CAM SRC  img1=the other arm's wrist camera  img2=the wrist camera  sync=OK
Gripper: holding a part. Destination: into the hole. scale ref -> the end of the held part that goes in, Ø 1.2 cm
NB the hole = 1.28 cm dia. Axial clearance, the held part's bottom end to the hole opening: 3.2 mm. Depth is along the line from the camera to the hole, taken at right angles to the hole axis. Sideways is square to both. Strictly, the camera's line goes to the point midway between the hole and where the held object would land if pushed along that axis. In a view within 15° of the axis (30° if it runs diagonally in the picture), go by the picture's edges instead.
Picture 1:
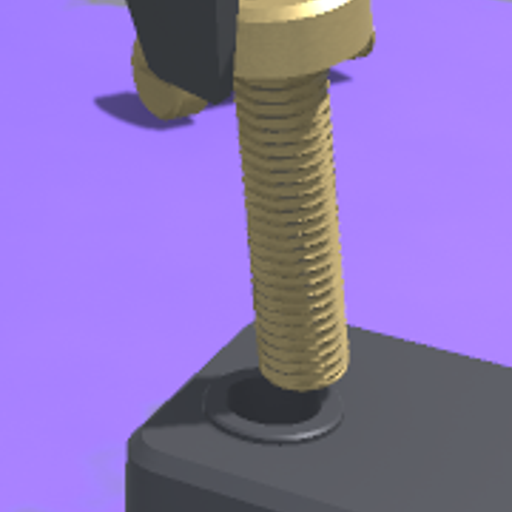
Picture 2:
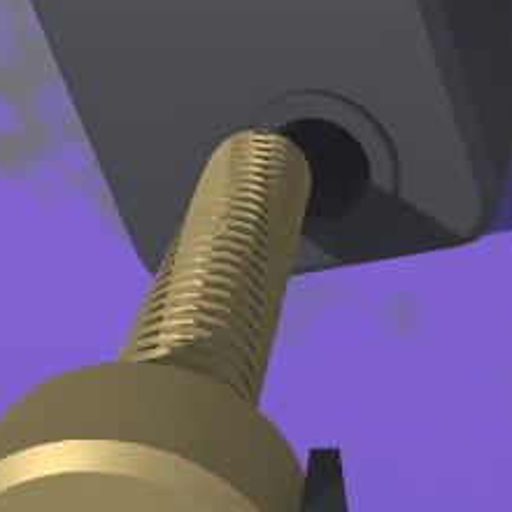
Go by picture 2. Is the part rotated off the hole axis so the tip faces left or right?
Left
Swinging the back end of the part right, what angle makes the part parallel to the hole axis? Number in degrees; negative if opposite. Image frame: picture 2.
-8
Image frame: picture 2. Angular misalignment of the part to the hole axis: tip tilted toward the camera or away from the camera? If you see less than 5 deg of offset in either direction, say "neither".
Away
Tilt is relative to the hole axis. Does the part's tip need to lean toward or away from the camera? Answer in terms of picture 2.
It needs to lean toward the camera.
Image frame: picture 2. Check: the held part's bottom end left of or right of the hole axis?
Left
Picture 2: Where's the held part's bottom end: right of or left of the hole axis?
Left
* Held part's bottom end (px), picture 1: x=304, y=365
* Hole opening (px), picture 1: x=273, y=400
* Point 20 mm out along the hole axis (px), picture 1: x=279, y=262
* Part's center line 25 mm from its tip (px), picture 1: x=291, y=205
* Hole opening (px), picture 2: x=316, y=169
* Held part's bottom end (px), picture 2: x=260, y=175
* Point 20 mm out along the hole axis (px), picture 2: x=257, y=261
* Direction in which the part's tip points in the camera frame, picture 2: [0.04, -0.30, 0.95]
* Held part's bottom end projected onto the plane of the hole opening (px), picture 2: x=269, y=163
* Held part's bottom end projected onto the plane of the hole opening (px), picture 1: x=302, y=386
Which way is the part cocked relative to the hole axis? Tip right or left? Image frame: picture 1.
Right
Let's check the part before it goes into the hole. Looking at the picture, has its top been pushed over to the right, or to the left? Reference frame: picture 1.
Left
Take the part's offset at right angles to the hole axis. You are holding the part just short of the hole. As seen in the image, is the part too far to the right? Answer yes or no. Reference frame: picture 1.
Yes
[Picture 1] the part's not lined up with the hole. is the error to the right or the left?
to the right
